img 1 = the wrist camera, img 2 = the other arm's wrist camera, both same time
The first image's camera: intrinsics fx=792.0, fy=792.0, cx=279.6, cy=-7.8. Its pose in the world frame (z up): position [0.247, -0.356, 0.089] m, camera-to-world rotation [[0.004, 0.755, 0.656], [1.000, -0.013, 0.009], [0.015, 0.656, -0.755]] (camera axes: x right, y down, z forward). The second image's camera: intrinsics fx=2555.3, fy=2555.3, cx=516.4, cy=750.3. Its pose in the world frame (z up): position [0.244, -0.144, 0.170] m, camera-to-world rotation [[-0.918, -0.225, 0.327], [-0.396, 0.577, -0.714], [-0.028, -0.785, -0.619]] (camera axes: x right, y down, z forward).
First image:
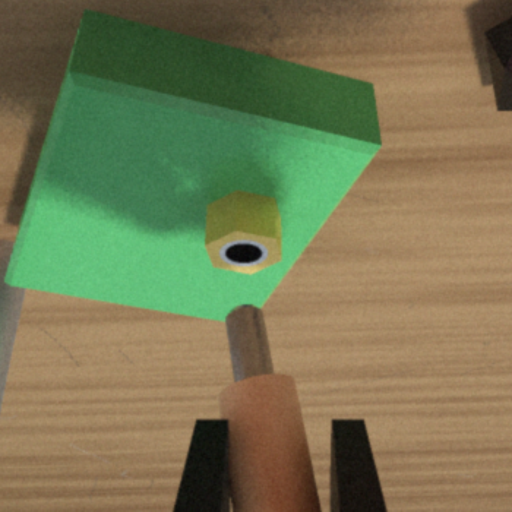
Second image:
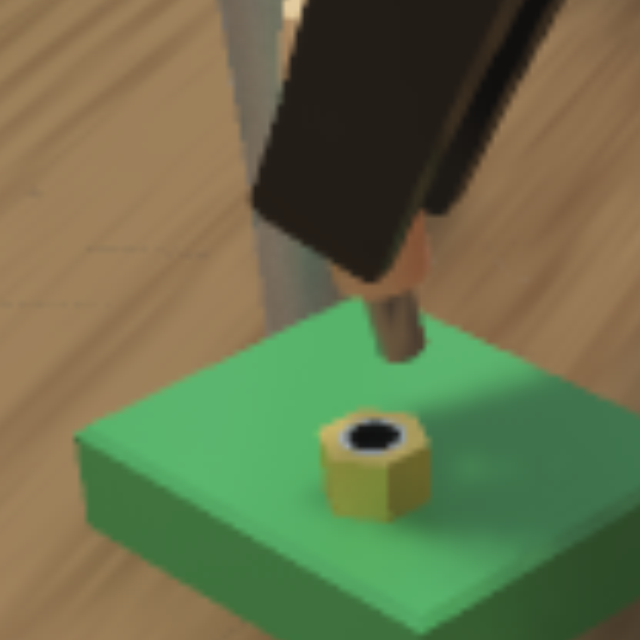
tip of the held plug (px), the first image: (243, 310)
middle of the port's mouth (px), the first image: (243, 253)
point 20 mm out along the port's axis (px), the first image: (241, 383)
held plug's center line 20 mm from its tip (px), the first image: (269, 465)
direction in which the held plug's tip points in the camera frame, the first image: [-0.20, -0.69, 0.69]
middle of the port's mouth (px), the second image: (373, 436)
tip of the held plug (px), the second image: (403, 352)
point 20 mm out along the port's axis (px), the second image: (361, 275)
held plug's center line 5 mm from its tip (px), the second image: (394, 315)
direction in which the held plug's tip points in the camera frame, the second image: [0.16, 0.68, 0.71]
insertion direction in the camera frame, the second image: [0.03, 0.79, 0.62]
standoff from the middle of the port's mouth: 11.7 mm
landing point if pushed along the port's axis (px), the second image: (409, 445)
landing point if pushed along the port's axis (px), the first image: (244, 237)

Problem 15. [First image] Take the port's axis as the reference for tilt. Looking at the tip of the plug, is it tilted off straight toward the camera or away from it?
Toward

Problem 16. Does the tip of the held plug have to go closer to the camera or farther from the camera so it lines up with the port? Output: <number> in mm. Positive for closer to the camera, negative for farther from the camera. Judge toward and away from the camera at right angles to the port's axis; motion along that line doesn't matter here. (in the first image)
-4.5

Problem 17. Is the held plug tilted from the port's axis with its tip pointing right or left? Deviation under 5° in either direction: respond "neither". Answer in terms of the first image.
left

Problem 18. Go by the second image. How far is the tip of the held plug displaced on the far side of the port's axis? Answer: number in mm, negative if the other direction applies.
-2.3

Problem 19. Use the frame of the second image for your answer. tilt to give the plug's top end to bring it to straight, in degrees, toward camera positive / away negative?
-7°

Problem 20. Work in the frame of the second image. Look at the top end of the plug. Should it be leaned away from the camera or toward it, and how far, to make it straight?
Away from the camera, 7 degrees
